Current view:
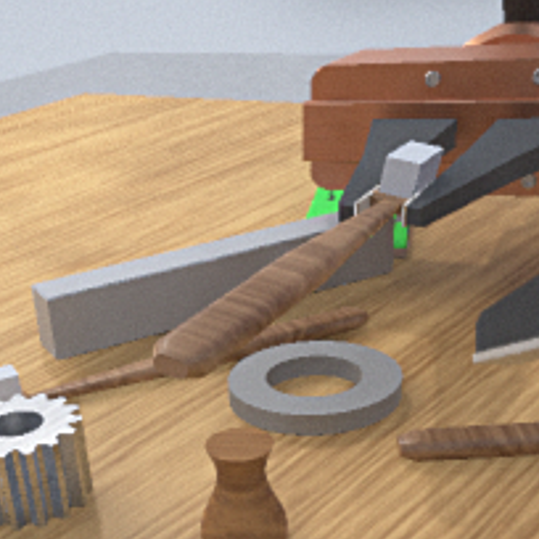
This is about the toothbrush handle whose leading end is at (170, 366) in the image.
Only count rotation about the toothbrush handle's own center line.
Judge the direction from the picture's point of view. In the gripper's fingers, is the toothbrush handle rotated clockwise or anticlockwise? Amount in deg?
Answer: Clockwise, 11 degrees
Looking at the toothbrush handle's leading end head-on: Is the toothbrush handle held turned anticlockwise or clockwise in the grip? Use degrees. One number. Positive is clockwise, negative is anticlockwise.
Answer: 11
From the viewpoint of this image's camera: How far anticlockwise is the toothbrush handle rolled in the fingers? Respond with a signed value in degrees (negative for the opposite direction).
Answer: -11
